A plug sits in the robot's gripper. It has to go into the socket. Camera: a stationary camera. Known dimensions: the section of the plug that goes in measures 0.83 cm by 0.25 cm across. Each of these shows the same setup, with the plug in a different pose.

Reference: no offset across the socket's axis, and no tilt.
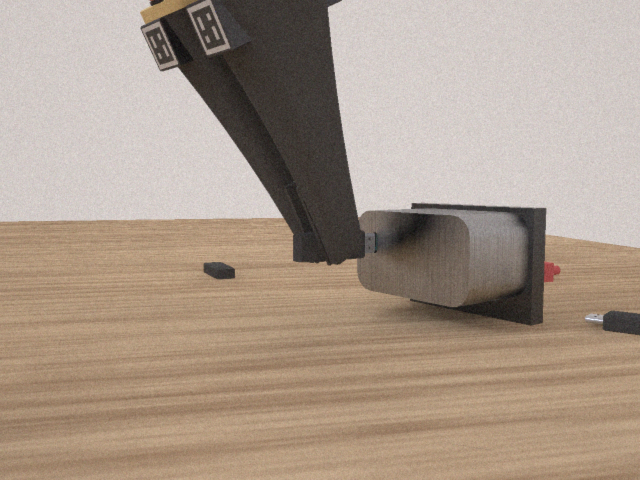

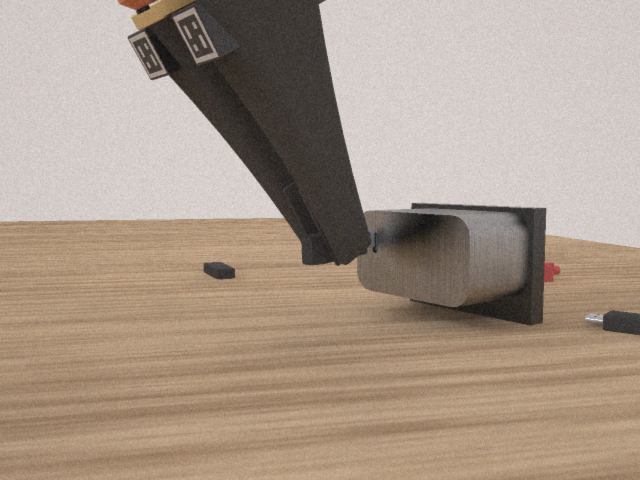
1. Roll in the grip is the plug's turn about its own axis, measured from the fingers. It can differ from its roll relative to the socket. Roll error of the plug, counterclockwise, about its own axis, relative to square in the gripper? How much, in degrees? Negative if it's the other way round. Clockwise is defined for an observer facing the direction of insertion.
-1
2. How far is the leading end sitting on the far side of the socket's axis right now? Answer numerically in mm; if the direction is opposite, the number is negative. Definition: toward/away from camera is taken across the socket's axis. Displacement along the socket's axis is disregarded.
-0.7
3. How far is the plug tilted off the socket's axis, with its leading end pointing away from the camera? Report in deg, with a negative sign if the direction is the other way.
9
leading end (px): (372, 237)
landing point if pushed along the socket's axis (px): (375, 237)
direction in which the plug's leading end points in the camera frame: [0.69, -0.14, 0.71]
